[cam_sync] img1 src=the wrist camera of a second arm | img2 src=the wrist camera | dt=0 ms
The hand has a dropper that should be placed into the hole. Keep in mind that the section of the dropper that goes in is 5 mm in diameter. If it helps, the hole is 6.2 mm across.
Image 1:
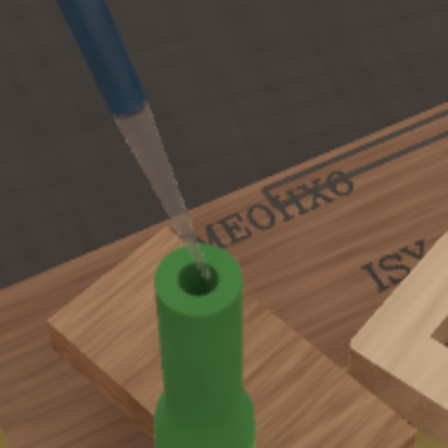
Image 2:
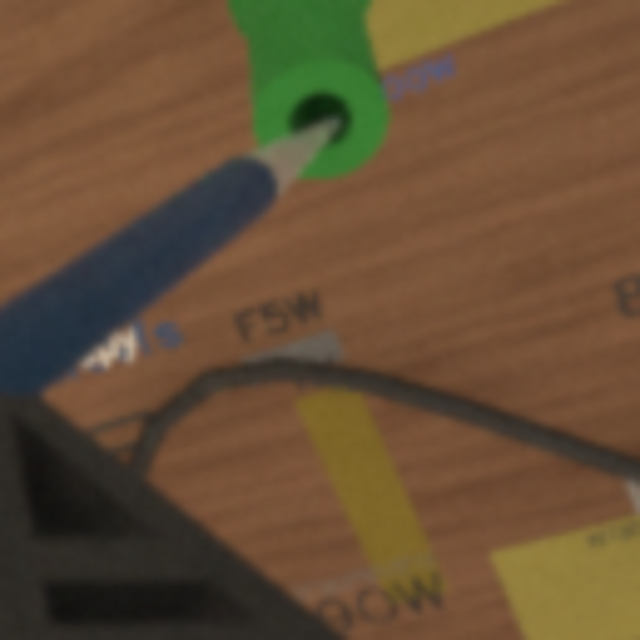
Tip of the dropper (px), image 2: (334, 123)
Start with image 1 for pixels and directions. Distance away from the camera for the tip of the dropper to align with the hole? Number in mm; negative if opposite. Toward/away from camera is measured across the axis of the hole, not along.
0
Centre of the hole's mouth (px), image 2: (320, 120)
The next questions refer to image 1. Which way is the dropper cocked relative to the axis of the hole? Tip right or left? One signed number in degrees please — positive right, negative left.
17
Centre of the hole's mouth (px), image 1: (198, 279)
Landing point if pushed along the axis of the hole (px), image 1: (207, 279)
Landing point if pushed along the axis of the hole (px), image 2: (333, 122)
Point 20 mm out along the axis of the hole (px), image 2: (334, 208)
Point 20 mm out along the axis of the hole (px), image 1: (194, 193)
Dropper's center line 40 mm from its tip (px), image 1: (107, 59)
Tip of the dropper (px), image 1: (207, 278)
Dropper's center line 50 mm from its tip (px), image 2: (181, 233)
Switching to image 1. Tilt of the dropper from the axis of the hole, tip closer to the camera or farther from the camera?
Closer
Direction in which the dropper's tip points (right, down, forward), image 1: [0.31, 0.69, 0.65]
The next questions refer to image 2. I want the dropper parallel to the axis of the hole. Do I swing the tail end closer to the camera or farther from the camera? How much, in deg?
Farther, 17°
